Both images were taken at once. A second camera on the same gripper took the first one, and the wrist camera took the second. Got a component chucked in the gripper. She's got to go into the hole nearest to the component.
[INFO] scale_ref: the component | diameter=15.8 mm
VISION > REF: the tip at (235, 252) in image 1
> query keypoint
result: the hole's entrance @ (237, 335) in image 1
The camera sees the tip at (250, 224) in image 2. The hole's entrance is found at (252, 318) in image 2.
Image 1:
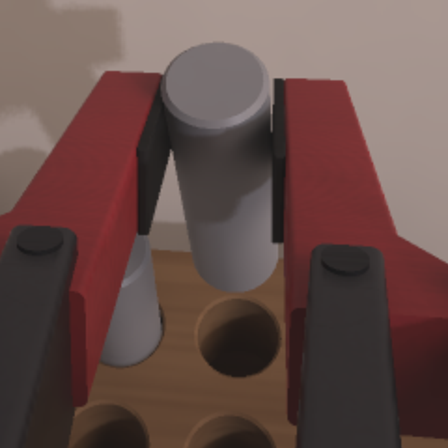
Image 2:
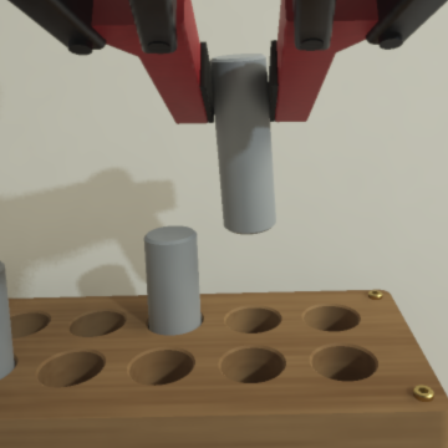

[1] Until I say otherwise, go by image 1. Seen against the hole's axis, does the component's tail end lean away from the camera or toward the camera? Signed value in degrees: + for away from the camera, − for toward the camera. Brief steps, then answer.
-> Tip at (235, 252)
50 mm back along its center line: (214, 81)
If it were straight, that would be at (228, 60)
The difference has a component of 19.4 px toward the camera
At about 4.98 px/mm, that's 19.4 / 4.98 = 3.9 mm
Its tail end leans asin(3.9 / 50) = 4° that way, so its tip points away from the camera
Answer: -4
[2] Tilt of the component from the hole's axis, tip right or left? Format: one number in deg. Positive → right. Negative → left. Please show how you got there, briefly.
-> Tip at (235, 252)
50 mm back along its center line: (214, 81)
If it were straight, that would be at (228, 60)
The difference has a component of 14.7 px left
At about 6.84 px/mm, that's 14.7 / 6.84 = 2.1 mm
Its tail end leans asin(2.1 / 50) = 2° that way, so its tip points right
Answer: 2
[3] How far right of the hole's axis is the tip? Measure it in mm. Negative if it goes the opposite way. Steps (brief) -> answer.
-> Tip at (235, 252), hole at (237, 335)
Gap along the axis ≈ 29.7 mm
Pushed straight in, it lands at (238, 335)
Its miss has a component of 0.5 px right
Scale that way ≈ 4.9 px/mm
Offset = 0.5 / 4.9 = 0.1 mm
Answer: 0.1
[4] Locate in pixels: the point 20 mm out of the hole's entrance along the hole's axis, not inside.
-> (235, 281)
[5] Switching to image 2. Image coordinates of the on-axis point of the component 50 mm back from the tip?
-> (237, 57)
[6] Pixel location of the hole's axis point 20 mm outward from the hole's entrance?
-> (250, 255)
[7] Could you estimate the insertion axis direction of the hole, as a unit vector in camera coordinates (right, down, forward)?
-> [0.03, 0.99, 0.13]
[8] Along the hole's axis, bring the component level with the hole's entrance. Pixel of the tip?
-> (253, 318)
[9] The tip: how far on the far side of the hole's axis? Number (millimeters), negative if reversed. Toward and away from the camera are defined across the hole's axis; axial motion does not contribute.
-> -0.1
